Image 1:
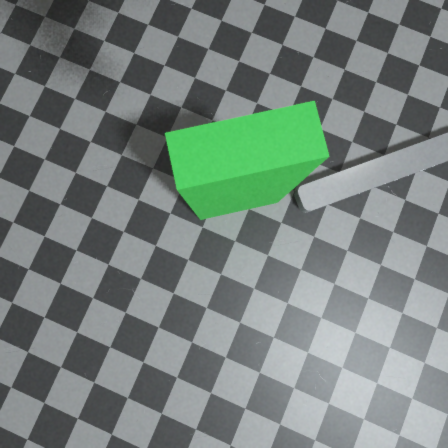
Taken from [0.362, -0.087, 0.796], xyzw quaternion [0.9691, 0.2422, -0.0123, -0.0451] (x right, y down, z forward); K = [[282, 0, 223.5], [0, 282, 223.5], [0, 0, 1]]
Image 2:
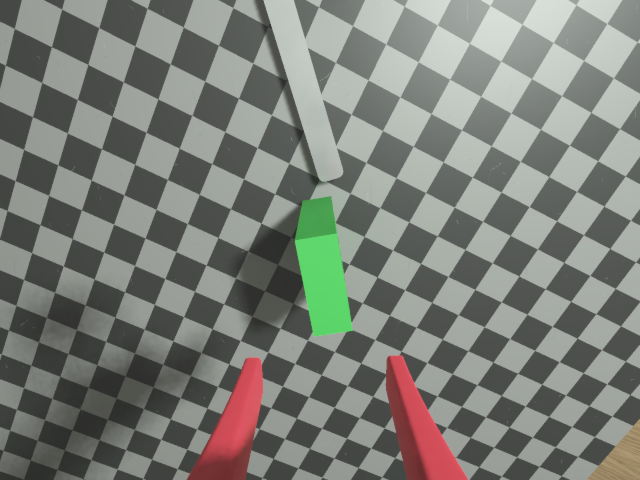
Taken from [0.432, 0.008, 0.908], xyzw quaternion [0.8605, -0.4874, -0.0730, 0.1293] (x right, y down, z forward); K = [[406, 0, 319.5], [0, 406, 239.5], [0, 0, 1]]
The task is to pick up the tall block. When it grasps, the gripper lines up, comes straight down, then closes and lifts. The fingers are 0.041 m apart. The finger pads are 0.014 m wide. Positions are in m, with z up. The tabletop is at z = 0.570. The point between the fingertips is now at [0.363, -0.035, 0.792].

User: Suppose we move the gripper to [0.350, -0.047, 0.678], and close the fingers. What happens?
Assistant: It's held firmly, and lifts cleanly.
